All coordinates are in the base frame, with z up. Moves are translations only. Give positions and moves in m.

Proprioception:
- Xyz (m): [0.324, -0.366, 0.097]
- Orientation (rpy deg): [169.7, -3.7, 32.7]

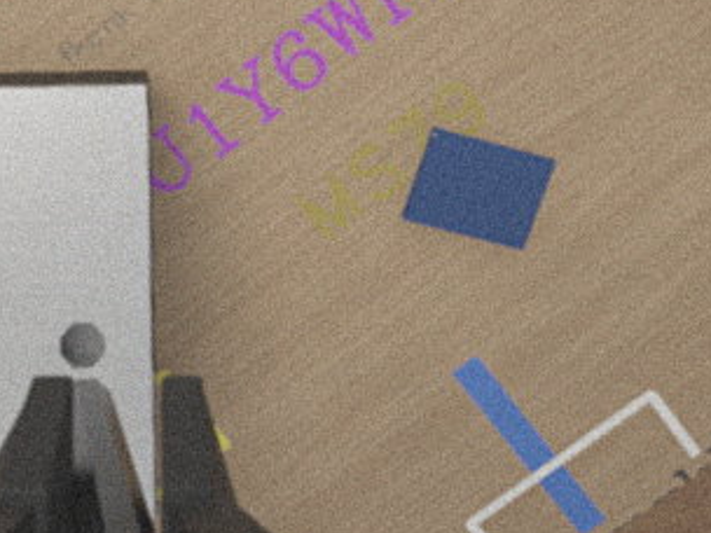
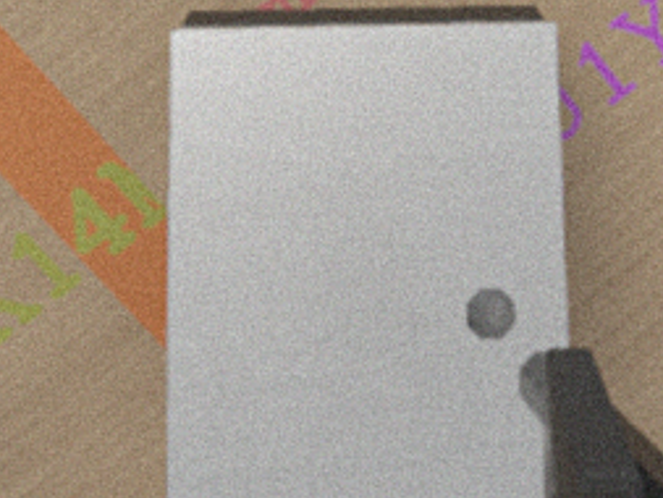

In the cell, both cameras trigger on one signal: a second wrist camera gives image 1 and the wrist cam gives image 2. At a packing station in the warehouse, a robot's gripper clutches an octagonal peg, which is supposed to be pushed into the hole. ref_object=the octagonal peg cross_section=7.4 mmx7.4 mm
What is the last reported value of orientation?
[169.7, -3.7, 32.7]
